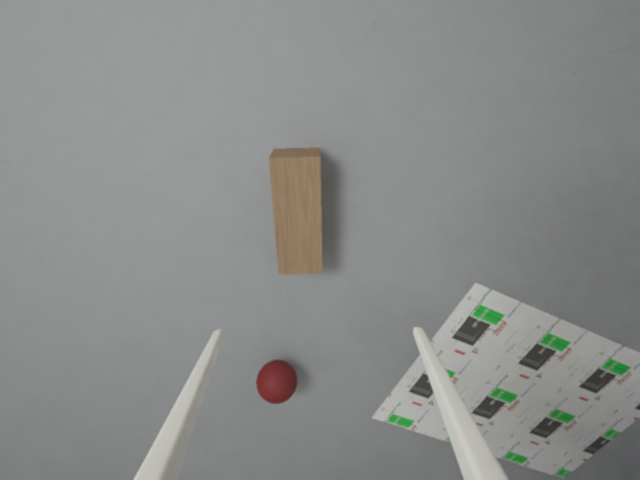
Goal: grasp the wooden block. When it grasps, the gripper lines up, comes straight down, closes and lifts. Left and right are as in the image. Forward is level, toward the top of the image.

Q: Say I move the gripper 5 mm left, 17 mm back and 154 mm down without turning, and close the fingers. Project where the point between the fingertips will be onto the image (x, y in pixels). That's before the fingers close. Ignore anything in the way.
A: [311, 228]

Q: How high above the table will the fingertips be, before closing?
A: 7 mm

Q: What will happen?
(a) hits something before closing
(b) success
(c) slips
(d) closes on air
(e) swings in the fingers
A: b

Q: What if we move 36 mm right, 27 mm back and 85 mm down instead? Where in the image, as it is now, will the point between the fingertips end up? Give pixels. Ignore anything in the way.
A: [368, 281]

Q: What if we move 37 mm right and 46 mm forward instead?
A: [411, 240]

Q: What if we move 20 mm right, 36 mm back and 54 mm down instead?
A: [349, 319]

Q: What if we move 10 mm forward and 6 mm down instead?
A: [318, 306]

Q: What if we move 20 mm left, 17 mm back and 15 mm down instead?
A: [279, 337]

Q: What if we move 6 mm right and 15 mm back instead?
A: [330, 356]

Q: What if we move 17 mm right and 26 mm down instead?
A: [351, 297]
